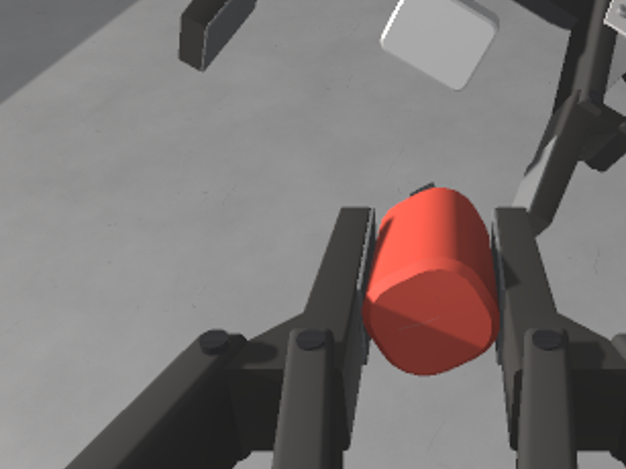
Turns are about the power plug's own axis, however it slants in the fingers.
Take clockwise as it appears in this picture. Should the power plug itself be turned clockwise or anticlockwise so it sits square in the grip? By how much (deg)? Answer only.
29° clockwise
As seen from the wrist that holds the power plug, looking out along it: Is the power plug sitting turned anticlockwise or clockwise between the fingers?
Anticlockwise
